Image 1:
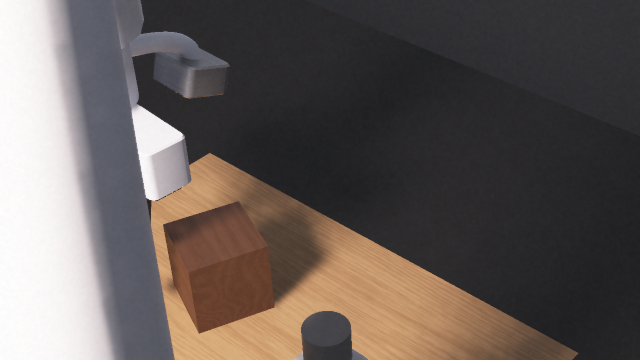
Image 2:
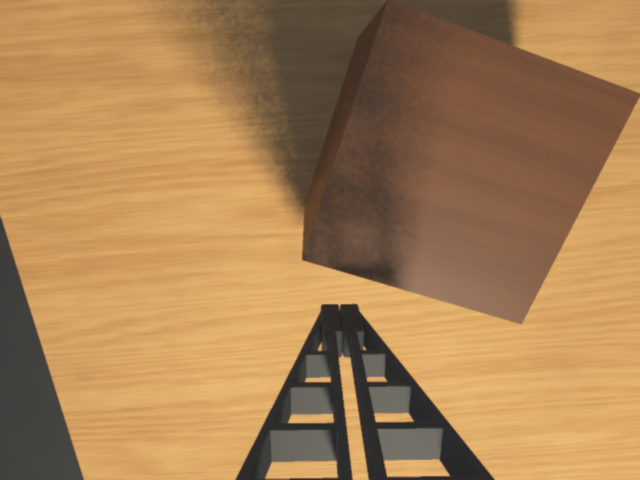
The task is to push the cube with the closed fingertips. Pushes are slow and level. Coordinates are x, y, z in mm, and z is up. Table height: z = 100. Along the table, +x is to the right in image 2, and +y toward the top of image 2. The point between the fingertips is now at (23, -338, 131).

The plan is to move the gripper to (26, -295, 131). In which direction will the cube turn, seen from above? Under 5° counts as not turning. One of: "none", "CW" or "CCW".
CW
